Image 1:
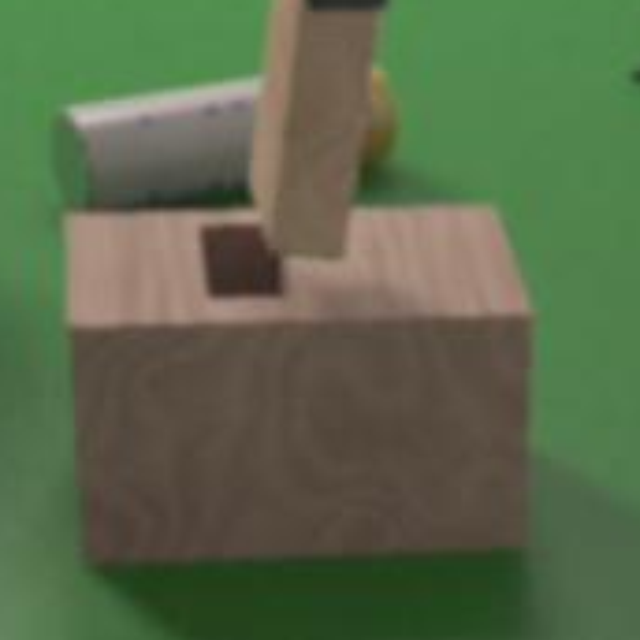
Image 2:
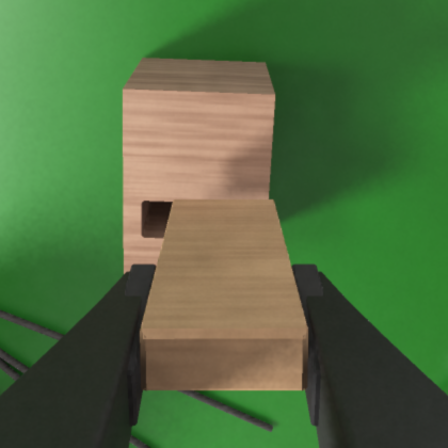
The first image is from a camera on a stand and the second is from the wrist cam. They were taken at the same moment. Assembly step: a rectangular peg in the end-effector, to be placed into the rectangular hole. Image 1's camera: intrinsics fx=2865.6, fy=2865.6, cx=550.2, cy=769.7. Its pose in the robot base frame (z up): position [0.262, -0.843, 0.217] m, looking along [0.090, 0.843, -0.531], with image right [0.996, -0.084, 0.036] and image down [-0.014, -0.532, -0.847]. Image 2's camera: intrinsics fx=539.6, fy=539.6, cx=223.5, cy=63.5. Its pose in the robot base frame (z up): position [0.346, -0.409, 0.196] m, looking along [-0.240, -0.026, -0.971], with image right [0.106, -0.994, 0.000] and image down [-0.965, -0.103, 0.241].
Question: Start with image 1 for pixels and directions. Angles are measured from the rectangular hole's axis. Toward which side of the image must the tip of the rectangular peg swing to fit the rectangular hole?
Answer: Right
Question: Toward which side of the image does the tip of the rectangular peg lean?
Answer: Left
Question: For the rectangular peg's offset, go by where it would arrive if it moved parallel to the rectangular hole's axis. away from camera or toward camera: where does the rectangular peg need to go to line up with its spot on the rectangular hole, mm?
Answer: away from camera, 9.9 mm
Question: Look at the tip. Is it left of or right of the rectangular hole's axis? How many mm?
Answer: Right, 8.2 mm
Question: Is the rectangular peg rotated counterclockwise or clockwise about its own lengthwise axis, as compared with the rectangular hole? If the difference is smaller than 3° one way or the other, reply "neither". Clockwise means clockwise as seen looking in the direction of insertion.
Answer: neither
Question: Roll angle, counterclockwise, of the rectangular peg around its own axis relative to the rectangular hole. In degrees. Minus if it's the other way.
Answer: 2
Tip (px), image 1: [295, 224]
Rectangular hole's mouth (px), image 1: [243, 259]
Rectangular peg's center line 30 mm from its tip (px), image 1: [320, 36]
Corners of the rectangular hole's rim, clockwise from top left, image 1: [197, 224], [278, 223], [292, 297], [207, 299]
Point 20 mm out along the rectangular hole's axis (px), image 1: [241, 139]
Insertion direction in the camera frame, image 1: [-0.04, 0.85, 0.53]
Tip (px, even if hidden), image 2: [223, 216]
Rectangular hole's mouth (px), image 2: [190, 220]
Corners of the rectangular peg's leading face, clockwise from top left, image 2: [175, 200], [271, 200], [270, 233], [176, 233]
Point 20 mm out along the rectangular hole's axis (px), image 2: [185, 257]
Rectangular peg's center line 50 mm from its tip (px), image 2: [223, 310]
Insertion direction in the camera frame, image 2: [0.00, -0.24, 0.97]
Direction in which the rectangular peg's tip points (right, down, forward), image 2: [0.00, -0.10, 0.99]
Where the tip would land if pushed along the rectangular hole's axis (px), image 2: [223, 200]
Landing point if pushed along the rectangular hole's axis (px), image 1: [295, 284]
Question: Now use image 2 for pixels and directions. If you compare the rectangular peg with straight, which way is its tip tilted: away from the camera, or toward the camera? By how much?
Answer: Away from the camera, 8 degrees
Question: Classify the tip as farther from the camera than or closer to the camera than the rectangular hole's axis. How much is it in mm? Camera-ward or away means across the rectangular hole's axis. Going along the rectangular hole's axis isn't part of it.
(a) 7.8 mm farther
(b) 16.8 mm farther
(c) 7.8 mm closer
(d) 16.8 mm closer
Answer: c
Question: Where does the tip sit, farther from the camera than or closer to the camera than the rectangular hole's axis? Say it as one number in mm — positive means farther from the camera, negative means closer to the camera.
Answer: -7.8
